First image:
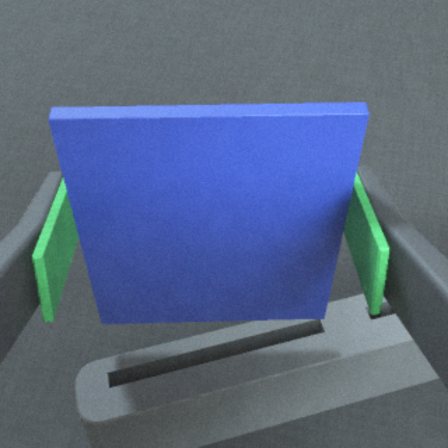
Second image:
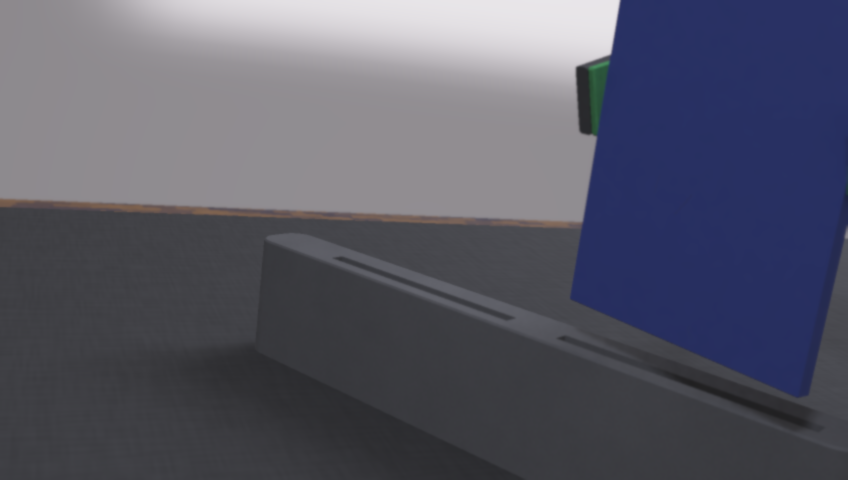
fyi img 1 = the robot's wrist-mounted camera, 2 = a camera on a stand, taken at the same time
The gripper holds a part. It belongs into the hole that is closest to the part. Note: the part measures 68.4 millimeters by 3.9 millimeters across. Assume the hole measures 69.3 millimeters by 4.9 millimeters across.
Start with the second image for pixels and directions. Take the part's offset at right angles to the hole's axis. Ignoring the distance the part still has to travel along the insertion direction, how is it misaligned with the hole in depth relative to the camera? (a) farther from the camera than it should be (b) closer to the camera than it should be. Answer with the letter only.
b
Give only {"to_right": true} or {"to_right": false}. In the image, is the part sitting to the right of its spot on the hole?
{"to_right": false}
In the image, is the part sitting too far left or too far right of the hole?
Left
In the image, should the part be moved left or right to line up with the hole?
Right
